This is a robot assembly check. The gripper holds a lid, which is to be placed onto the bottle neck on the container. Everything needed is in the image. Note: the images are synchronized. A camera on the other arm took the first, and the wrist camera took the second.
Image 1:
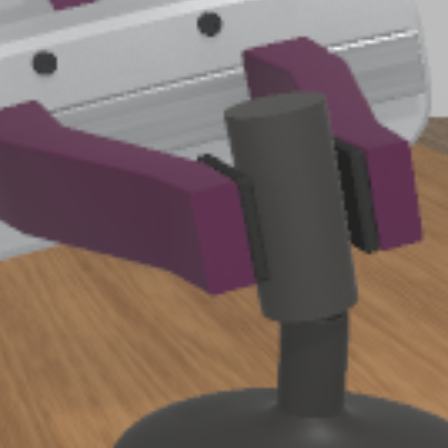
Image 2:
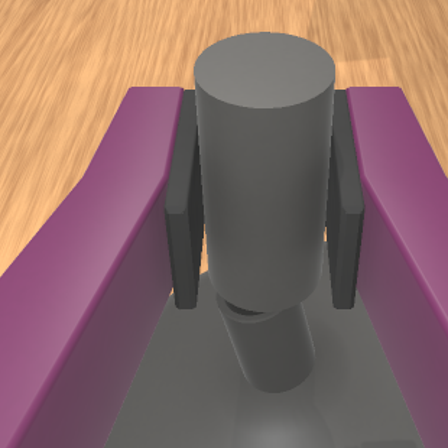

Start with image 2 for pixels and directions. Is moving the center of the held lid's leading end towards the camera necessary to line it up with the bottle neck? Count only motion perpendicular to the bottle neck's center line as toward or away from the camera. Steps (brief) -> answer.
Image 2: lower end at (265, 266), bottle neck at (255, 287)
Image 1: lower end at (310, 305), bottle neck at (315, 311)
Let g be the gap along the axis, d the offset away from image 2's camera, and s the offset to the right in image 2
s ≈ 1.9 mm
In image 2 it looks 2.0 mm out along the axis: 0.67 g + 0.74 d - 0.01 s = 2.0
In image 1 it looks 0.8 mm out along the axis: 0.96 g - 0.24 d - 0.17 s = 0.8
Solving: g = 1.5 mm, d = 1.4 mm
Final answer: yes

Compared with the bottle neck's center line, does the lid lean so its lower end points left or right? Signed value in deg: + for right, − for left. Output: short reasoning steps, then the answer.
Lower end at (265, 266)
20 mm back along its center line: (264, 140)
If it were straight, that would be at (226, 141)
The difference has a component of 36.3 px right
At about 9.3 px/mm, that's 36.3 / 9.3 = 3.9 mm
Its upper end leans asin(3.9 / 20) = 11° that way, so its lower end points left
Final answer: -11

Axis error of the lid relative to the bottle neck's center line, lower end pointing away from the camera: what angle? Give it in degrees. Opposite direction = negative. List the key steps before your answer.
If it were straight, the lid would be seen about 44° from end-on
It's seen about 41° from end-on
Its upper end leans 44 - 41 = 3° towards the camera, so its lower end points away from the camera
Final answer: 3

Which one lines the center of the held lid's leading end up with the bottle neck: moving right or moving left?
left
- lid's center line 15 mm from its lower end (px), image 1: (292, 204)
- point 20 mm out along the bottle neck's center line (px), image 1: (320, 174)
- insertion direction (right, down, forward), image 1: [0.03, 0.91, 0.42]
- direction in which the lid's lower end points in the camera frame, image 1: [0.23, 0.88, 0.42]
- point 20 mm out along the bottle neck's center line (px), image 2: (215, 164)
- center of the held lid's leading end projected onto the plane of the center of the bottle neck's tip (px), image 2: (267, 275)
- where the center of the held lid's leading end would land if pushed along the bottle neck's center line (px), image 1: (309, 315)

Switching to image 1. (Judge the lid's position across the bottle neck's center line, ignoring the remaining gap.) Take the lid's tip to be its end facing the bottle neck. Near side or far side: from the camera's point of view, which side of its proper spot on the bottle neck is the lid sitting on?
Near side

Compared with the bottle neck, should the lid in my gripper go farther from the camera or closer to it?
It should go farther from the camera.
